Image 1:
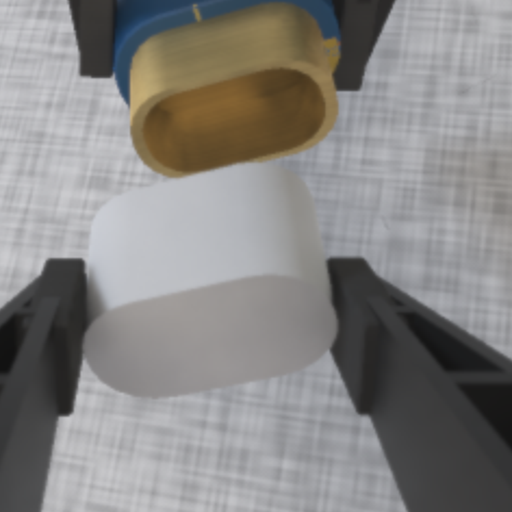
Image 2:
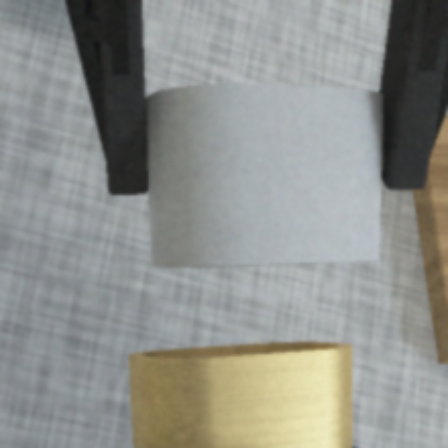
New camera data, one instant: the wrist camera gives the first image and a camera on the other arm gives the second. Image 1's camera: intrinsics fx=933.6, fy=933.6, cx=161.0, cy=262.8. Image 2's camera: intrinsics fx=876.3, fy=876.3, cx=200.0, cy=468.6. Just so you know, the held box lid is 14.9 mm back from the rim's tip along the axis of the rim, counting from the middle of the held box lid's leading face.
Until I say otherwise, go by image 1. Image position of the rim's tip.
[233, 122]
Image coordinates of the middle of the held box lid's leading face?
[202, 226]
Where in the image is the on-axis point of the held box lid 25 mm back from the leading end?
[207, 322]
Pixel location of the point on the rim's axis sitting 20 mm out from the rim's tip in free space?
[241, 192]
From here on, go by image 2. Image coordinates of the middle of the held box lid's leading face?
[266, 263]
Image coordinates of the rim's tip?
[241, 349]
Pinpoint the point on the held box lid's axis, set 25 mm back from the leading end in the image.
[265, 122]
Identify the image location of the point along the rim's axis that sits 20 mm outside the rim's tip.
[238, 233]
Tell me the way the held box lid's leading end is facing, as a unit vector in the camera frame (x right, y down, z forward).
[0.02, 0.97, 0.25]
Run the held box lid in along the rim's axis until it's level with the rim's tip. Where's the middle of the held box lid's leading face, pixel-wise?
[267, 342]
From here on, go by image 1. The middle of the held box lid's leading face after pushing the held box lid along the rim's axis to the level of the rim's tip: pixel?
[198, 175]
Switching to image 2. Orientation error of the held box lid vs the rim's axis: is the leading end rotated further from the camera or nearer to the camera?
Further
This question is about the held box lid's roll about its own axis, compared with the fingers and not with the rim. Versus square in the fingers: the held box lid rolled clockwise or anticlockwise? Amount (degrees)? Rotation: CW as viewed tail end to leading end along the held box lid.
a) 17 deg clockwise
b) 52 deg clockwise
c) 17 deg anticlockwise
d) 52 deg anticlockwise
c
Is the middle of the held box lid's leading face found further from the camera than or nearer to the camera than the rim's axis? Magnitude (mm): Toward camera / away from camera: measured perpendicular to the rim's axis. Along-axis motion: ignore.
Further, 14.1 mm
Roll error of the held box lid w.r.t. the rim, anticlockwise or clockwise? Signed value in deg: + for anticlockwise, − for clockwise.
0
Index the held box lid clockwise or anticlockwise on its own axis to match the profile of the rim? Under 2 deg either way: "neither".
neither
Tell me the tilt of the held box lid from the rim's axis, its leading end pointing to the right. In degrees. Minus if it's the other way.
-1
